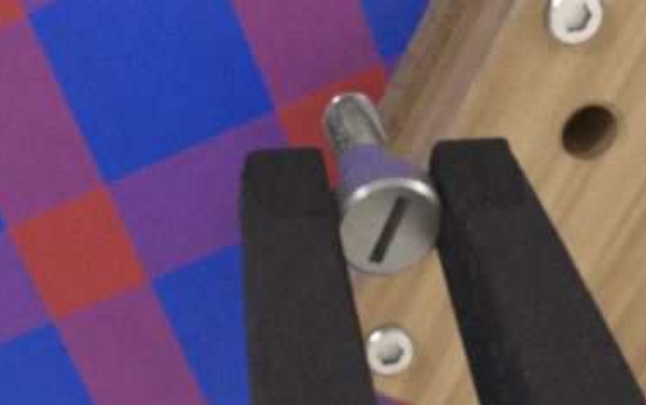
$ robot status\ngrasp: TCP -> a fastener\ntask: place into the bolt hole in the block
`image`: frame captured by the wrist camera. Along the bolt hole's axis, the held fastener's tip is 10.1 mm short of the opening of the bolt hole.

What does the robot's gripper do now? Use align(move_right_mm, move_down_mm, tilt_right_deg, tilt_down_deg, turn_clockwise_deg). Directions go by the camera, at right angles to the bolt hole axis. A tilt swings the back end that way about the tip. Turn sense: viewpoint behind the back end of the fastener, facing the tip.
align(27.3, 5.0, 0, -11, 0)
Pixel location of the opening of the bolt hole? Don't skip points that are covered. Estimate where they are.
[591, 135]
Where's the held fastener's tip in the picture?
[348, 115]
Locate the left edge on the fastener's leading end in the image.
[323, 115]
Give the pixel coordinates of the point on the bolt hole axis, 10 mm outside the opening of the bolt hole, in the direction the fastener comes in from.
[624, 164]
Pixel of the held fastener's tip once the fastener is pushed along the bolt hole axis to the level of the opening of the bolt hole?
[330, 87]
